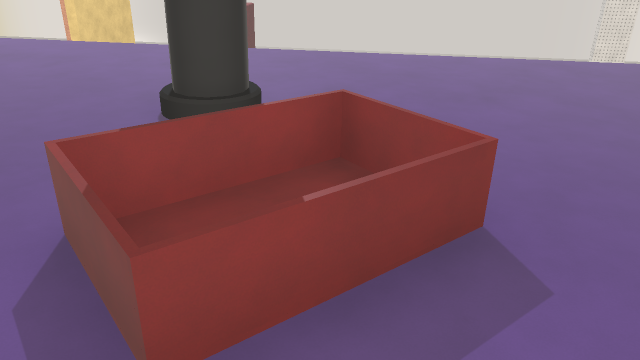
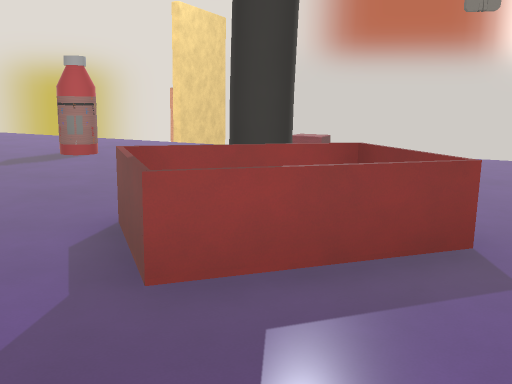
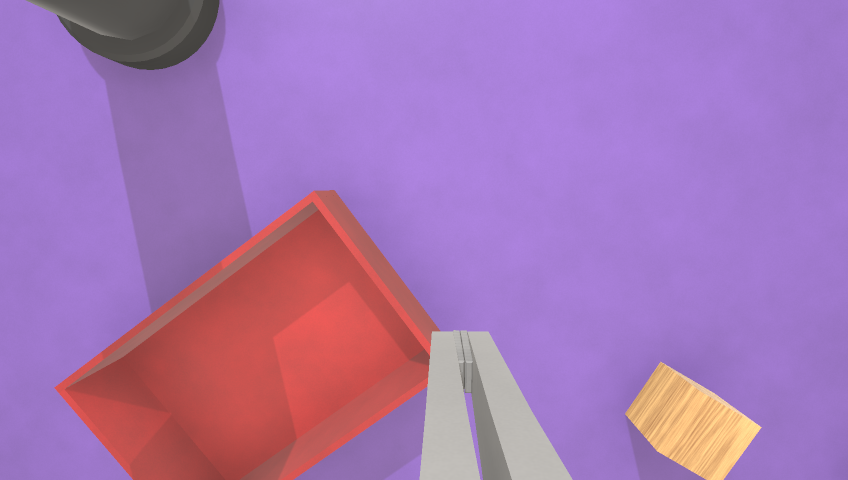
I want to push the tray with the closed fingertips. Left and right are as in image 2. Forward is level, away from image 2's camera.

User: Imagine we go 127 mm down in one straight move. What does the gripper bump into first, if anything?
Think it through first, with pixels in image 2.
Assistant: Path of the gripper's tip: [481, 11] to [461, 218]
Height above the table: 134 mm to 7 mm
Nothing is in the way.
Answer: Nothing
